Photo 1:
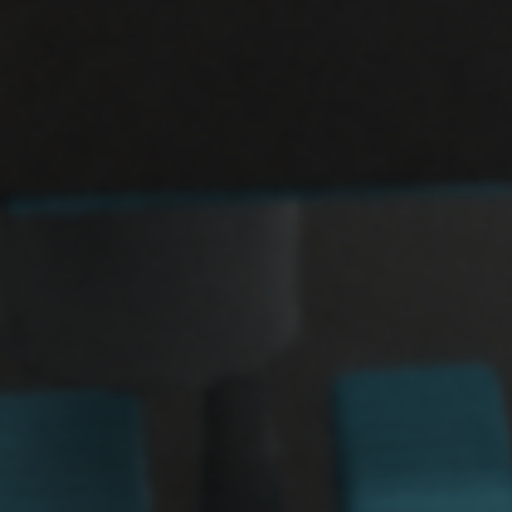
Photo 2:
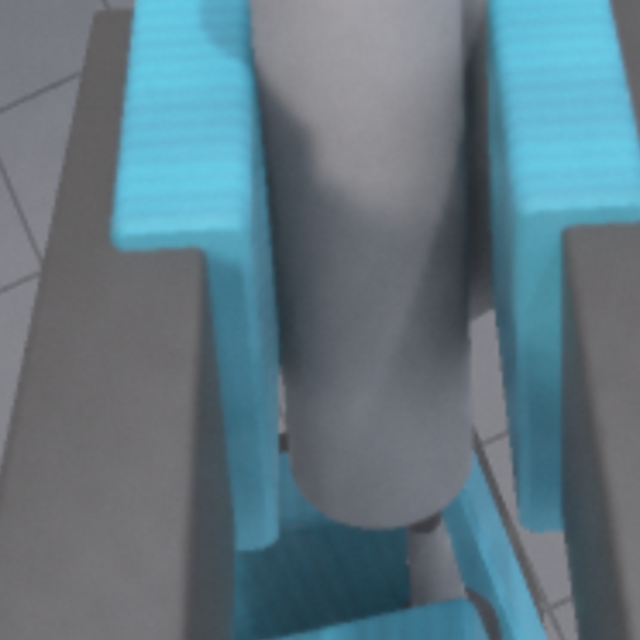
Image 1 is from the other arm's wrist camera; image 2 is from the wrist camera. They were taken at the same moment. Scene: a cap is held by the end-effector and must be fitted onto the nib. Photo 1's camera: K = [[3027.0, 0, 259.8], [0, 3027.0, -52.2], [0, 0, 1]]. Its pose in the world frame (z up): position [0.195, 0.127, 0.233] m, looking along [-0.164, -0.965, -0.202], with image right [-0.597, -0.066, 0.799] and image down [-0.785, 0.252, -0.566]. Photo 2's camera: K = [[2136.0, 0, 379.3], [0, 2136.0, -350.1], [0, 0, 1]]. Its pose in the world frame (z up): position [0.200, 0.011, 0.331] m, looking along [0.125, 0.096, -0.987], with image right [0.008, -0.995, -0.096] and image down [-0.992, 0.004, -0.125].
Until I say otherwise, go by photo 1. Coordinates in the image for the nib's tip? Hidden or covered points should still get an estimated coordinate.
[231, 358]

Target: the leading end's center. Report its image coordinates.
[147, 338]

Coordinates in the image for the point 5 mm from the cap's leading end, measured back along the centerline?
[142, 209]

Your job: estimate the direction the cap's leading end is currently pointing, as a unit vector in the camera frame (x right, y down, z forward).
[0.02, 0.97, 0.24]

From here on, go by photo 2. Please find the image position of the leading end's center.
[381, 455]

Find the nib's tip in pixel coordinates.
[423, 518]

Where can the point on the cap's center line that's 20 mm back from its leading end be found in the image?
[366, 201]

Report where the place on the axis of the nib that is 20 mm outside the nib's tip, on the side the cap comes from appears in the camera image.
[374, 259]

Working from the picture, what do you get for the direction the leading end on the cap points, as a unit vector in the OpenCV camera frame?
[0.04, 0.88, 0.47]

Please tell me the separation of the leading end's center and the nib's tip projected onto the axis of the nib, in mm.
2.2

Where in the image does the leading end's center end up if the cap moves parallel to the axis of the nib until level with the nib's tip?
[386, 481]

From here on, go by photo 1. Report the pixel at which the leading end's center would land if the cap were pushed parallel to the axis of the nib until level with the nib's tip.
[151, 390]

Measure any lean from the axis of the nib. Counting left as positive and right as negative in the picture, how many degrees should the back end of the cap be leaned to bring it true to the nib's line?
2°

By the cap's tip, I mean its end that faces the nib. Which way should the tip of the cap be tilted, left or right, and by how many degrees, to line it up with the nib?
Right, 2 degrees

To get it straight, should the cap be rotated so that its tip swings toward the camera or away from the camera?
Away from the camera

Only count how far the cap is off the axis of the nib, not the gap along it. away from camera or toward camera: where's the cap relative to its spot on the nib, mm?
toward camera, 2.1 mm

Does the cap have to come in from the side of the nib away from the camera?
No

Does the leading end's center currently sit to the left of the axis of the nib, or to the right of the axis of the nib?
left

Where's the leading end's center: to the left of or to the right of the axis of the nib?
left

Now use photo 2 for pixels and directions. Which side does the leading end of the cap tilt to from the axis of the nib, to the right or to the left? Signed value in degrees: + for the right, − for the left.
-6

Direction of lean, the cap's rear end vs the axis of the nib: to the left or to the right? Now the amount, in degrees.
6° right
